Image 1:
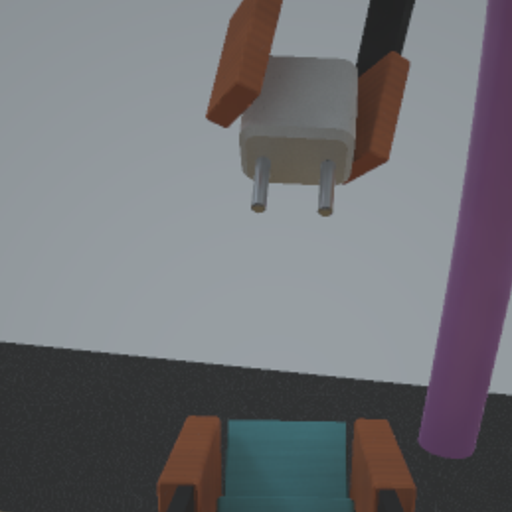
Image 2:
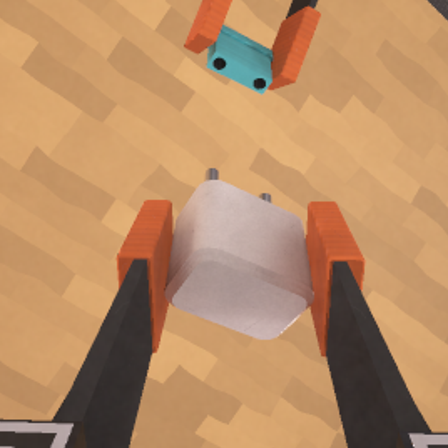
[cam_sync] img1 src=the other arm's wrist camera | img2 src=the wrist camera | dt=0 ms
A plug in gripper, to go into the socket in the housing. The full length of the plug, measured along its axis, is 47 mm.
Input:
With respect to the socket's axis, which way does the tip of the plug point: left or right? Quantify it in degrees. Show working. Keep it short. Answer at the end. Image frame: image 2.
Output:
Tip at [238, 185]
30 mm back along its center line: [239, 252]
If it were straight, that would be at [239, 261]
The difference has a component of 0.0 px left
At about 3.74 px/mm, that's 0.0 / 3.74 = 0.0 mm
Its rear end leans asin(0.0 / 30) = 0° that way
Final answer: 0°
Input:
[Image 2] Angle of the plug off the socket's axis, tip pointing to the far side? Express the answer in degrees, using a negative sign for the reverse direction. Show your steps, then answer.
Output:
If it were straight, the plug would be seen about 43° from end-on
It's seen about 37° from end-on
Its rear end leans 43 - 37 = 6° to the near side, so its tip points to the far side
Final answer: 6
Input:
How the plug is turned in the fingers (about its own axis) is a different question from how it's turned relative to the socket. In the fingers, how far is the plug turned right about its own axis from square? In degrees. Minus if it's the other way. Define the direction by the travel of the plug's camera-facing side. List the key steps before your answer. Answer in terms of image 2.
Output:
Across its tip, its midline runs from [206, 170] to [270, 199]
Square in the fingers, that would run from [202, 185] to [276, 185]
So it's rolled about 30° right
Final answer: 30
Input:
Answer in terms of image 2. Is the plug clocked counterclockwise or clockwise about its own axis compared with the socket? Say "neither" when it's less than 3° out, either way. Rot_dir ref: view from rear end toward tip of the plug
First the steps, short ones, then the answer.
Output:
Across its tip, its midline runs from [206, 170] to [270, 199]
Matched to the socket, that would run from [206, 170] to [270, 199]
So it's rolled about 0°
Final answer: neither
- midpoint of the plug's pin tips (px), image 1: [291, 211]
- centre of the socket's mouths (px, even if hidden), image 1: [286, 427]
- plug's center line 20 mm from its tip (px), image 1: [296, 154]
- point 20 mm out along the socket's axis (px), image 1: [288, 354]
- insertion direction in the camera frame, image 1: [-0.02, 0.91, -0.42]
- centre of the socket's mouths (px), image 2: [239, 73]
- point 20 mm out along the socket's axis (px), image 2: [239, 101]
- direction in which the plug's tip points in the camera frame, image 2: [0.03, -0.60, 0.80]
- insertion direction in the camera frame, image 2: [0.03, -0.68, 0.73]
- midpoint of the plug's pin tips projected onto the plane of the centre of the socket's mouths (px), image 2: [238, 74]
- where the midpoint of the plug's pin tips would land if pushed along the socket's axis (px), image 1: [288, 428]
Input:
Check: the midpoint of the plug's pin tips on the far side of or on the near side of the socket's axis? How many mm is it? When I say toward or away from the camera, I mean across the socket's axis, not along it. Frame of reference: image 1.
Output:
far side, 0.3 mm
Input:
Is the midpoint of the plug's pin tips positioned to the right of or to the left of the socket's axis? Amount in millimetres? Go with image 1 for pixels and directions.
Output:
right, 0.3 mm
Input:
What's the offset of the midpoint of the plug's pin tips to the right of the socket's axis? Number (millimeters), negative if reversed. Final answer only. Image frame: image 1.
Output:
0.3
